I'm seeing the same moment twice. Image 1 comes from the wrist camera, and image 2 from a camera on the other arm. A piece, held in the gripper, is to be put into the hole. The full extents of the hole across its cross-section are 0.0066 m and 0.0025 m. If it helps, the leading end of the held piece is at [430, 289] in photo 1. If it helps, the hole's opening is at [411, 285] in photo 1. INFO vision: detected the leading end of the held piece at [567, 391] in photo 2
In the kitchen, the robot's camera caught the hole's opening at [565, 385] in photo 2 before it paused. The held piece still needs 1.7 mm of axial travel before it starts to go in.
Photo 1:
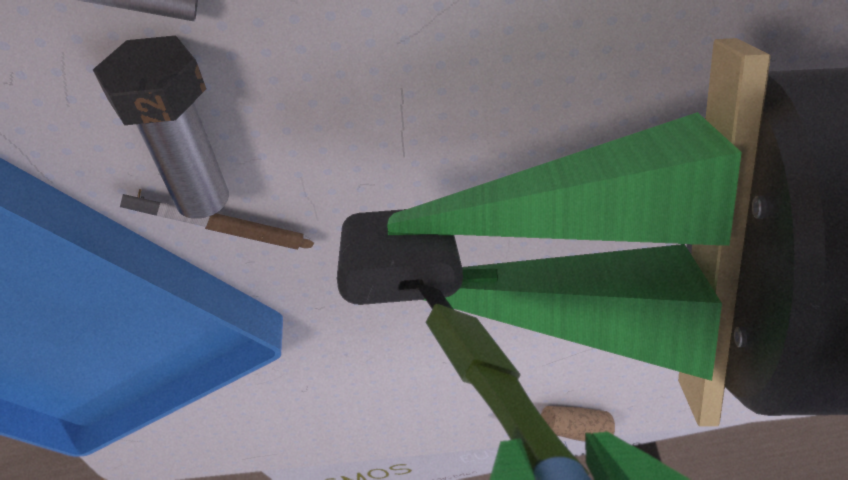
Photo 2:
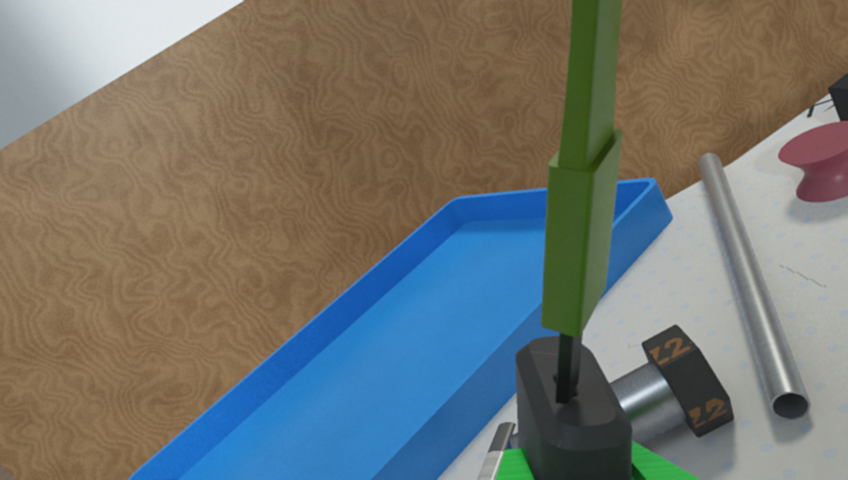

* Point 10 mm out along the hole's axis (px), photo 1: [413, 305]
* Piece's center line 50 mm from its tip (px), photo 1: [514, 410]
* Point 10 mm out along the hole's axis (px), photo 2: [565, 325]
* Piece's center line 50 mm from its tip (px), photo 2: [594, 52]
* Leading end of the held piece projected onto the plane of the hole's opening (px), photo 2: [567, 401]
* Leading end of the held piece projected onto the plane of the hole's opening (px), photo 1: [429, 286]

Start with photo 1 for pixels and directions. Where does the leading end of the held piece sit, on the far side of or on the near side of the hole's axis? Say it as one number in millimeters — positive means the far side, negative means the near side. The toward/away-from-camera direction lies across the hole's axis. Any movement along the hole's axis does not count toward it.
1

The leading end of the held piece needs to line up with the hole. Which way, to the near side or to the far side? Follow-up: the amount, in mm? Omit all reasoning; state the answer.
Near side, 1 mm

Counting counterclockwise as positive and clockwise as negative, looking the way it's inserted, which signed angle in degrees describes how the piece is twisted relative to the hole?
-32°

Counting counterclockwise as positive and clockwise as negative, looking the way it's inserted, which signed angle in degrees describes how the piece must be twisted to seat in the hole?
32°

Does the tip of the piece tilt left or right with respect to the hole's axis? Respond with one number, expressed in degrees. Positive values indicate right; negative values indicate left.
-14
